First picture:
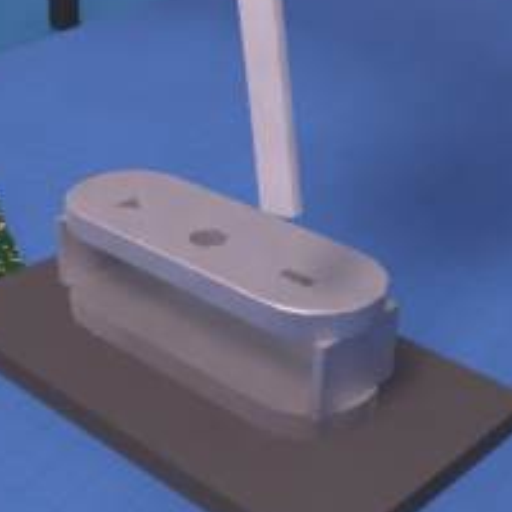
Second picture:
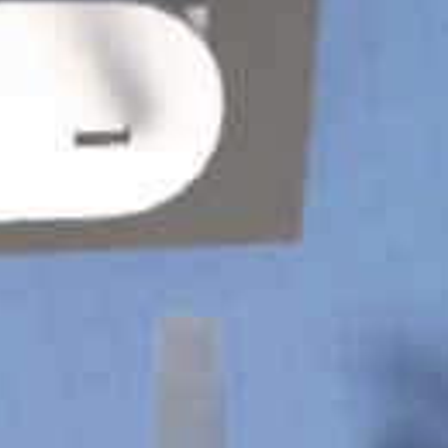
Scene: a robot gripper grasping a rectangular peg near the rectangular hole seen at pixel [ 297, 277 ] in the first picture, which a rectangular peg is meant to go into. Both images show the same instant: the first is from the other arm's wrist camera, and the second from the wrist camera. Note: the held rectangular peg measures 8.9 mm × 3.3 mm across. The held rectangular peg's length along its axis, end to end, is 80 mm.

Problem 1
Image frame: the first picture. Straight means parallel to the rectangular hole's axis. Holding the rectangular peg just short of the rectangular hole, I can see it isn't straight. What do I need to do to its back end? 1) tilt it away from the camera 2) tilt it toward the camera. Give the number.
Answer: 2
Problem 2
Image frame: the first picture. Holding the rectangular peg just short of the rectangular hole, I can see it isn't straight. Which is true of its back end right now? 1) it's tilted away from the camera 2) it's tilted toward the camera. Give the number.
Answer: 1
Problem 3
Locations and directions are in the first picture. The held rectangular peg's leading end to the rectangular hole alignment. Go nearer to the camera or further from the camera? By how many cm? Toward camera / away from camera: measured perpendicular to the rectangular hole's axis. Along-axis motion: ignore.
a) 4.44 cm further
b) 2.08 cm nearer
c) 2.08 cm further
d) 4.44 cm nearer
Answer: c
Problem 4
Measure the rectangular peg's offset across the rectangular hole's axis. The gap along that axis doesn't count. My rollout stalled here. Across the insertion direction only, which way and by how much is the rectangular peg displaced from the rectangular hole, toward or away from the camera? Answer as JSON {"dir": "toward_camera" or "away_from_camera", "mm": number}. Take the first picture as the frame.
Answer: {"dir": "toward_camera", "mm": 20.8}
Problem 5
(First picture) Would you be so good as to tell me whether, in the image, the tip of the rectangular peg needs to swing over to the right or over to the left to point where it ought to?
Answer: It needs to swing 7° over to the left.
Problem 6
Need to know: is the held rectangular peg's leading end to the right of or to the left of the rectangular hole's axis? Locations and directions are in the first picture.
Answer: left
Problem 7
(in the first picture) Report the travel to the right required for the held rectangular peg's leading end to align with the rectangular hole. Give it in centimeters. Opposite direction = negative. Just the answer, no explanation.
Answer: 0.41
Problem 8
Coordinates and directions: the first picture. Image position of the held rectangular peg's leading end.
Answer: (281, 215)
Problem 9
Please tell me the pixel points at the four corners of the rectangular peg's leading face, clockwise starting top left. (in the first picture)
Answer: (263, 214), (270, 211), (299, 216), (293, 219)
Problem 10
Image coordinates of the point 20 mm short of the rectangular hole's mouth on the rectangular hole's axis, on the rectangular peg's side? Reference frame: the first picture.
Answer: (301, 199)
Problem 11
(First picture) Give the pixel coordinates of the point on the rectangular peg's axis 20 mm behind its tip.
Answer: (272, 120)
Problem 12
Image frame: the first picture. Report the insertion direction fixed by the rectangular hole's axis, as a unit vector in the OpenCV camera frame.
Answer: [0.03, 0.84, 0.54]
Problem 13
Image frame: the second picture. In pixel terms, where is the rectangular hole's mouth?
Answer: (101, 136)
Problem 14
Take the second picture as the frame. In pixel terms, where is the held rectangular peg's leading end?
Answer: (188, 319)
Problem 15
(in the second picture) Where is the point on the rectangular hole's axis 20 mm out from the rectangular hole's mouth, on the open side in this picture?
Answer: (117, 190)
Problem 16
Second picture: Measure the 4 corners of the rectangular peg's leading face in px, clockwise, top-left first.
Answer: (162, 312), (215, 312), (215, 325), (162, 325)
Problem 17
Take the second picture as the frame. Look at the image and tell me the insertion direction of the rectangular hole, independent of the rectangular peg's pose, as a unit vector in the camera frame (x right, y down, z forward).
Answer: [-0.17, -0.43, 0.89]
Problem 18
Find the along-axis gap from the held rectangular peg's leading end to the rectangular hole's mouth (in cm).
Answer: 2.55 cm
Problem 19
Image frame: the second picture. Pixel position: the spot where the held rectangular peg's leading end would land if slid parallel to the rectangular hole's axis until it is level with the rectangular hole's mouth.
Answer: (162, 240)
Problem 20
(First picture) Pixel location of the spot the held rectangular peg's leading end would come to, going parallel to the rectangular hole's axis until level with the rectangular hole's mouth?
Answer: (277, 322)
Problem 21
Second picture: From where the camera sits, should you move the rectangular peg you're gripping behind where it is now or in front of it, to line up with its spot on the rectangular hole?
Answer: In front
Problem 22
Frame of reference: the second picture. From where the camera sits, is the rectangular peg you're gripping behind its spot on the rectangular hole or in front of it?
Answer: Behind
